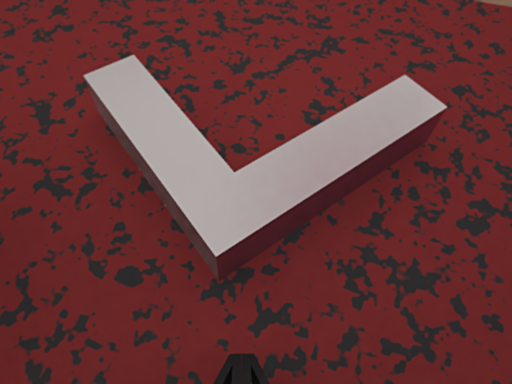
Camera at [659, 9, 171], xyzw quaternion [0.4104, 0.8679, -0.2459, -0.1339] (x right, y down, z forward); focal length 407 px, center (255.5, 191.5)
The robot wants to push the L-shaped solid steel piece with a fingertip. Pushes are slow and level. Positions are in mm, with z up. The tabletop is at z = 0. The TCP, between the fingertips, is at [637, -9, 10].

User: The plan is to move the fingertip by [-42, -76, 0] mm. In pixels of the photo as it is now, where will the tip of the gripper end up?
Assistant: [175, 178]

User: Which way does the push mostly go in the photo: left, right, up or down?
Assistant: up

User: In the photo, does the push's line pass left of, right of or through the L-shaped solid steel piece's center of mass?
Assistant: Left of it

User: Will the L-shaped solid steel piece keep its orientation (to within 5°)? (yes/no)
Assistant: no
